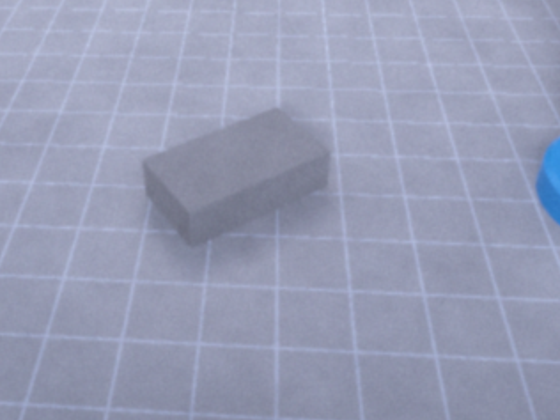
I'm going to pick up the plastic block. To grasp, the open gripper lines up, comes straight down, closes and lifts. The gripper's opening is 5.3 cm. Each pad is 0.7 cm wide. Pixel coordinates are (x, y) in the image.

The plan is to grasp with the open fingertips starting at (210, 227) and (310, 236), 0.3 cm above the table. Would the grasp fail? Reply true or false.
true
